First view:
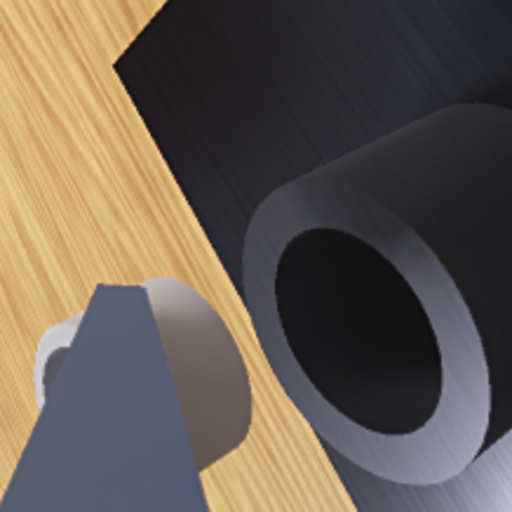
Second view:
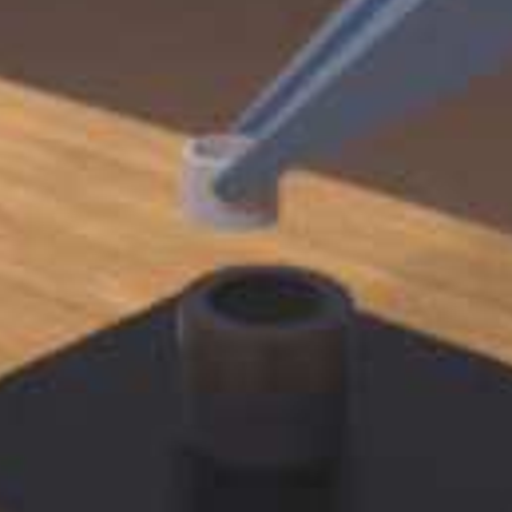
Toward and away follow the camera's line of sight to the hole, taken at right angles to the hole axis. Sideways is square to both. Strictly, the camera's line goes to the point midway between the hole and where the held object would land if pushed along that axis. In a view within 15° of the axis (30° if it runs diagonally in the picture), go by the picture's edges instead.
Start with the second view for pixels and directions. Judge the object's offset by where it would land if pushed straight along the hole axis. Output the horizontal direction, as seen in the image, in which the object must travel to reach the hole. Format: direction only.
right
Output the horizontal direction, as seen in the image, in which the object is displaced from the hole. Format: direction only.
left
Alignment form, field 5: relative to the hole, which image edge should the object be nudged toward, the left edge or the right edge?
Right edge
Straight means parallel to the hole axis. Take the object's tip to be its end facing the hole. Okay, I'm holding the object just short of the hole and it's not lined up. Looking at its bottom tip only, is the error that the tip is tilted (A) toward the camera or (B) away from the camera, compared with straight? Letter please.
A
